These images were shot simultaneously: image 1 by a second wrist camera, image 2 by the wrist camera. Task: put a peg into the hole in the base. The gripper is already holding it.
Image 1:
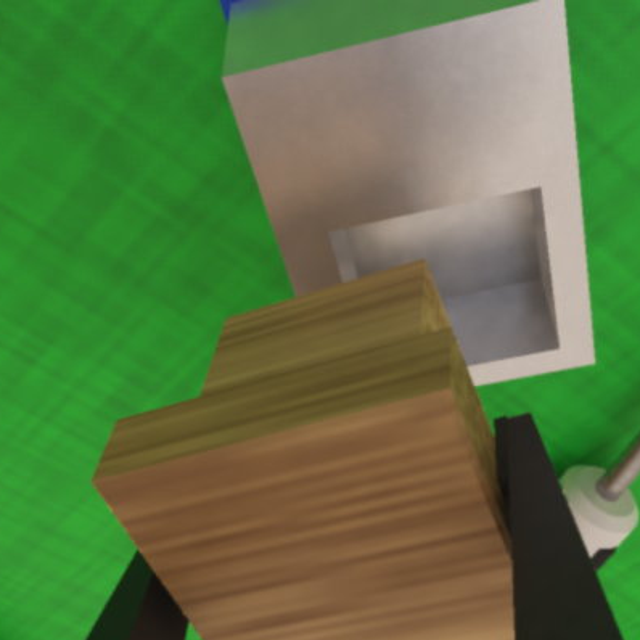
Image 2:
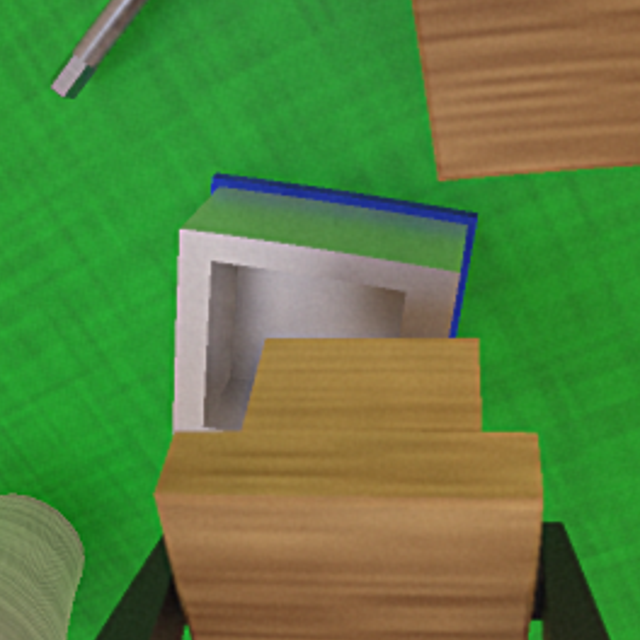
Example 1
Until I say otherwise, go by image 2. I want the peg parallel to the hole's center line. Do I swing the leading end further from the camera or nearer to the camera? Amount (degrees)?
further, 6 degrees

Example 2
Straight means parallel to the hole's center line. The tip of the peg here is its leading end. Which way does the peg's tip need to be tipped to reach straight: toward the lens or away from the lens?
Away from the lens, by 6°.

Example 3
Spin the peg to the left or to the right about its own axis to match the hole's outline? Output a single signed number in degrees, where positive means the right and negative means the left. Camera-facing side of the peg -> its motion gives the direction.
9

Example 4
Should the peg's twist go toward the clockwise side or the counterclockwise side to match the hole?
clockwise

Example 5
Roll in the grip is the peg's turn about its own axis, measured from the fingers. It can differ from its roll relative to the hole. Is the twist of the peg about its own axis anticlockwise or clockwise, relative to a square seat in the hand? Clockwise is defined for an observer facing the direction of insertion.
clockwise

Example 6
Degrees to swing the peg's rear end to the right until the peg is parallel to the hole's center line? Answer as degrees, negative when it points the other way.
-6

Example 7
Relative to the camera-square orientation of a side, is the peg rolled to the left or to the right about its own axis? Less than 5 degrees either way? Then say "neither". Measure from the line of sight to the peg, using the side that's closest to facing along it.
left
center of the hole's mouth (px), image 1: (450, 293)
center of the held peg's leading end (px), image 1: (361, 373)
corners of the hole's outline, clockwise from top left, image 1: (328, 232), (541, 186), (559, 348), (372, 384)
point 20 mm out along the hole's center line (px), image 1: (460, 359)
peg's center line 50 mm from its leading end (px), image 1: (334, 564)
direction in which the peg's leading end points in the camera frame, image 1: [0.10, -0.62, 0.77]
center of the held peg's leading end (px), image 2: (375, 421)
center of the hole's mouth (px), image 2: (298, 362)
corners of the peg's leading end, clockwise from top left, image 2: (265, 338), (478, 338), (473, 496), (285, 494)
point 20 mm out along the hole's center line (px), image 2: (278, 408)
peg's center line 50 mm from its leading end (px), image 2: (355, 619)
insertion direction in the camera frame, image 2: [0.15, -0.55, 0.82]
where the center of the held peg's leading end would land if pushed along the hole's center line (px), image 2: (386, 377)
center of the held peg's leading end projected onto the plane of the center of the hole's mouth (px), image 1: (357, 312)
